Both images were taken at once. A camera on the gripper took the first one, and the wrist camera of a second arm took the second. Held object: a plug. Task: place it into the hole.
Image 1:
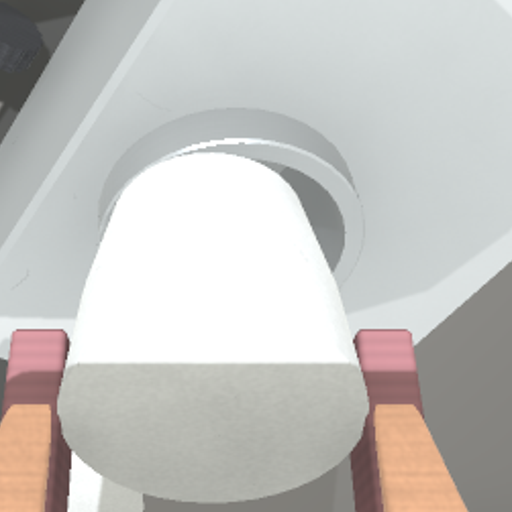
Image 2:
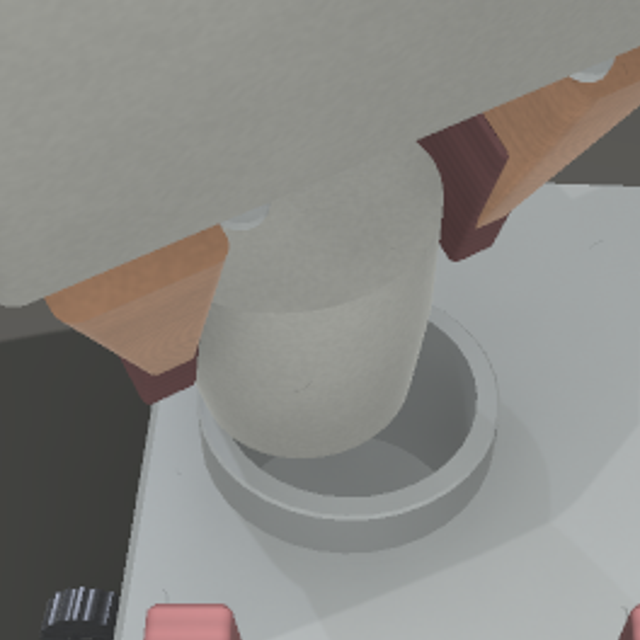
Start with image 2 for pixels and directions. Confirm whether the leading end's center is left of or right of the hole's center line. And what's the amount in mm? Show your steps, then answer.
Leading end at (306,372), hole at (349,391)
Gap along the axis ≈ 1.0 mm
Pushed straight in, it lands at (306,376)
Its miss has a component of 43.1 px left
Scale that way ≈ 7.51 px/mm
Offset = 43.1 / 7.51 = 5.7 mm
Answer: 5.7 mm left
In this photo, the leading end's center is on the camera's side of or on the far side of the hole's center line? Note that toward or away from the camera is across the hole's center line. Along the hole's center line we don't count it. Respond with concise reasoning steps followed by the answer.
Image 2: leading end at (306,372), hole at (349,391)
Image 1: leading end at (208,229), hole at (232,248)
Let g be the gap along the axis, d the offset away from image 2's camera, and s the offset to the right in image 2
s ≈ -5.7 mm
In image 2 it looks 2.4 mm out along the axis: 0.63 g + 0.77 d + 0.02 s = 2.4
In image 1 it looks -3.2 mm out along the axis: 0.7 g - 0.57 d + 0.44 s = -3.2
Solving: g = 1.0 mm, d = 2.4 mm
Answer: far side
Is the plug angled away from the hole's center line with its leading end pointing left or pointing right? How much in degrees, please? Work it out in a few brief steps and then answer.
Leading end at (306,372)
30 mm back along its center line: (290,210)
If it were straight, that would be at (304,204)
The difference has a component of 14.1 px left
At about 8.71 px/mm, that's 14.1 / 8.71 = 1.6 mm
Its rear end leans asin(1.6 / 30) = 3° that way, so its leading end points right
Answer: 3° right
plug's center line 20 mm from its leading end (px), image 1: (210,336)
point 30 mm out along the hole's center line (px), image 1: (257,420)
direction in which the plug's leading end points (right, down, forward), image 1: [0.00, -0.61, 0.79]
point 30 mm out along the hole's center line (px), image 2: (354,226)
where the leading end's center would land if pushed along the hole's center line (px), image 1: (207,224)
